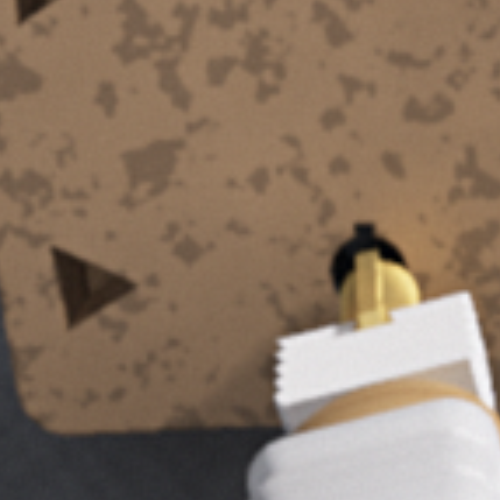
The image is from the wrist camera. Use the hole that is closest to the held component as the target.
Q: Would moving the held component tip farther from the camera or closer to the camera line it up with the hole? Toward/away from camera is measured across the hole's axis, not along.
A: closer
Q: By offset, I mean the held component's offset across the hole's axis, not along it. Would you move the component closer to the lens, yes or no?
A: Yes
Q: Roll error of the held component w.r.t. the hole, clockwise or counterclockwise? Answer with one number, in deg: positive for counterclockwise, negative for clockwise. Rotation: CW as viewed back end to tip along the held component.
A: +10.4
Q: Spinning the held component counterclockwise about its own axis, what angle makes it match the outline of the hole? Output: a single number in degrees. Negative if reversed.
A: -10.4
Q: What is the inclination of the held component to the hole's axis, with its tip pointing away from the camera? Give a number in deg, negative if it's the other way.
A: -2.4
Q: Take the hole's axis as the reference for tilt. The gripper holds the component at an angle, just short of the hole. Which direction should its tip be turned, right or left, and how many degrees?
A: Right, 5.5 degrees
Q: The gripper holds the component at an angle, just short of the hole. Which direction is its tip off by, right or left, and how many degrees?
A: Left, 5.5 degrees
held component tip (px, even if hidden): (379, 297)
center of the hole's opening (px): (368, 272)
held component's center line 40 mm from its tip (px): (388, 443)
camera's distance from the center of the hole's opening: 23.1 cm
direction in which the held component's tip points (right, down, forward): [-0.08, -0.44, 0.90]
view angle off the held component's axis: 23.0°
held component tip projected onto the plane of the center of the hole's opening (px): (379, 295)
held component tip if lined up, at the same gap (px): (368, 273)
